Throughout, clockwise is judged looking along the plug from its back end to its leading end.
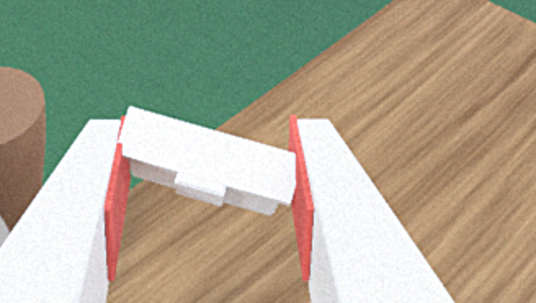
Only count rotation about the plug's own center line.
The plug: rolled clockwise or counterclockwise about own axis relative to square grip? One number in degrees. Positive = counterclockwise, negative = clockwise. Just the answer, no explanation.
-16

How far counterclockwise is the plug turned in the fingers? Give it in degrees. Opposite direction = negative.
-16
